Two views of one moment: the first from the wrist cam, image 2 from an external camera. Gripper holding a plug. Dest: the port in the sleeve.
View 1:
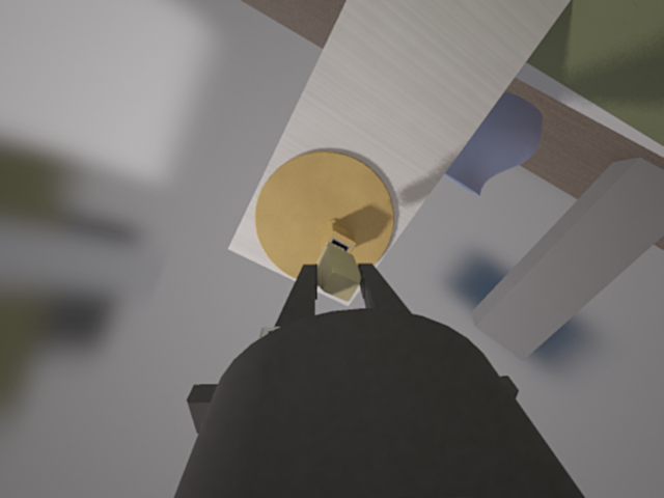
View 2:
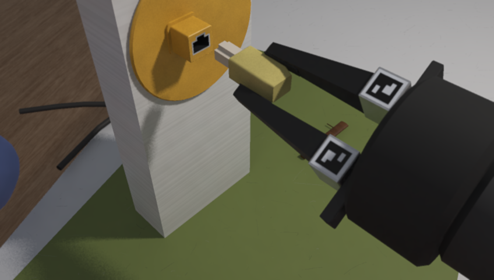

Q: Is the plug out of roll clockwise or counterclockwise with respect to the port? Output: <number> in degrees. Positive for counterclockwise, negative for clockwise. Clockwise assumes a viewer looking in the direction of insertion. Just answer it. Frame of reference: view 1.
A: 3

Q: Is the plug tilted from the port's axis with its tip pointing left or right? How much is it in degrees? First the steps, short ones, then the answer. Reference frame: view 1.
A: Tip at [333, 249]
30 mm back along its center line: [337, 270]
If it were straight, that would be at [335, 272]
The difference has a component of 2.2 px right
At about 1.88 px/mm, that's 2.2 / 1.88 = 1.2 mm
Its rear end leans asin(1.2 / 30) = 2° that way, so its tip points left
Answer: Left, 2°

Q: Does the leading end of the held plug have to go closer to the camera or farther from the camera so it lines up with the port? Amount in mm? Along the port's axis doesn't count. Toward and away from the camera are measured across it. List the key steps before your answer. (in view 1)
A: View 1: tip at [333, 249], port at [338, 247]
View 2: tip at [221, 50], port at [201, 44]
Let g be the gap along the axis, d the offset away from view 1's camera, and s the offset to the right in view 1
s ≈ -3.6 mm
In view 1 it looks 0.8 mm out along the axis: 0.4 g + 0.92 d + 0.02 s = 0.8
In view 2 it looks 12.0 mm out along the axis: 0.76 g - 0.65 d - 0.08 s = 12.0
Solving: g = 11.8 mm, d = -4.2 mm
Answer: Farther, 4.2 mm

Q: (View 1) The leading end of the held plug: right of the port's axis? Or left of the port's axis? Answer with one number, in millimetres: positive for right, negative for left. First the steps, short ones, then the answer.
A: Tip at [333, 249], port at [338, 247]
Gap along the axis ≈ 11.8 mm
Pushed straight in, it lands at [332, 242]
Its miss has a component of 5.4 px left
Scale that way ≈ 1.5 px/mm
Offset = 5.4 / 1.5 = 3.6 mm
Answer: -3.6
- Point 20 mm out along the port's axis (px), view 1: [340, 260]
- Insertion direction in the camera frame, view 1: [-0.03, -0.43, 0.90]
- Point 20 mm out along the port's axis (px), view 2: [224, 57]
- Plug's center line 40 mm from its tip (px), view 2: [271, 82]
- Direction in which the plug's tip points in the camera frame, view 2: [-0.70, -0.53, 0.48]
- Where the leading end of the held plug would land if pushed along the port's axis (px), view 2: [208, 42]

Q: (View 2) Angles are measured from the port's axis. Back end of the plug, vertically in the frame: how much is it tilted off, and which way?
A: 2°, down

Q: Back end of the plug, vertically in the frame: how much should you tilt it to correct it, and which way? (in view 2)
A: 2°, up

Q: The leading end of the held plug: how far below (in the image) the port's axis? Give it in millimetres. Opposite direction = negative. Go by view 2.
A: -3.0
